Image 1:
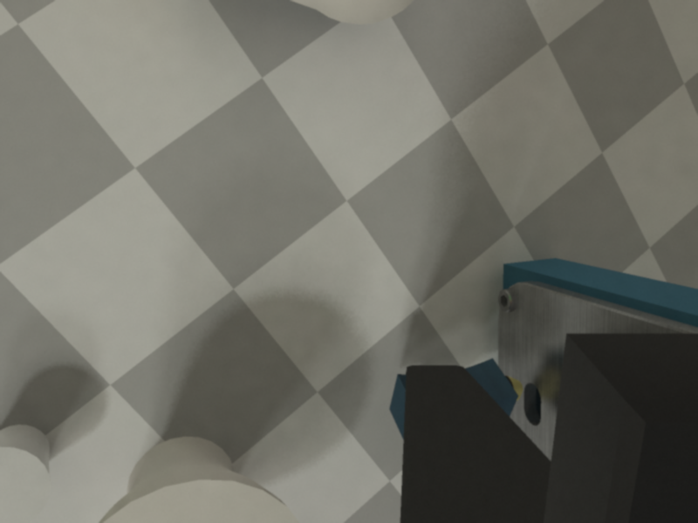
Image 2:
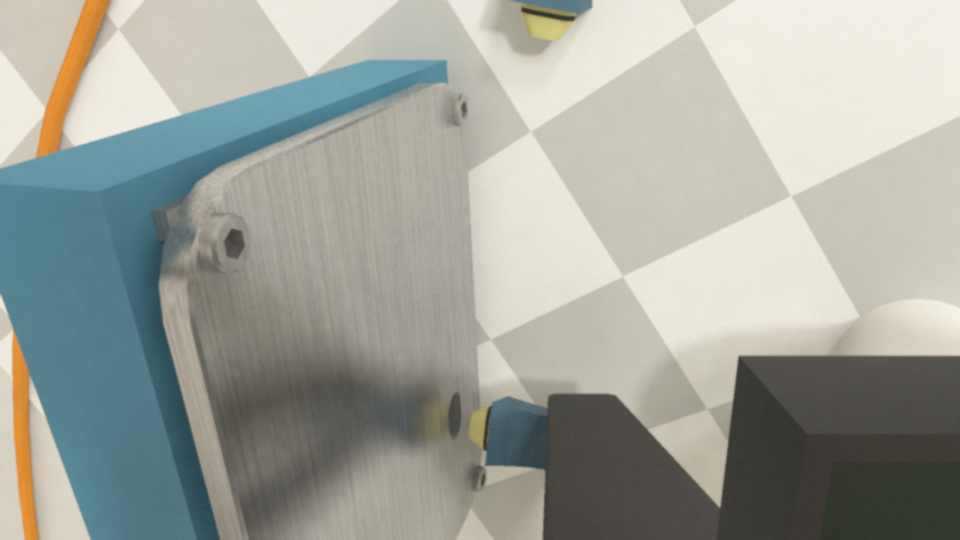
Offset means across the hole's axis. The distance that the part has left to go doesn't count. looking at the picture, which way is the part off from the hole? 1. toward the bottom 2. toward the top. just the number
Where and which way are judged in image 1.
2
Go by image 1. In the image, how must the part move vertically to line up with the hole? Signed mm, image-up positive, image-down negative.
-3.8 mm
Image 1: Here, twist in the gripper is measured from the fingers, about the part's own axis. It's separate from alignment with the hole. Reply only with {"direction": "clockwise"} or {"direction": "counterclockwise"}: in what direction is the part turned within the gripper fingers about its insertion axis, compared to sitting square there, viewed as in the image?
{"direction": "clockwise"}
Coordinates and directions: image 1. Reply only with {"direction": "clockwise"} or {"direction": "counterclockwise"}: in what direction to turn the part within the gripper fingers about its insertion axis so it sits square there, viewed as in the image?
{"direction": "counterclockwise"}
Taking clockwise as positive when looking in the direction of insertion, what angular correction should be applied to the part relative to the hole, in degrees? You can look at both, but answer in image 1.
-27.8°
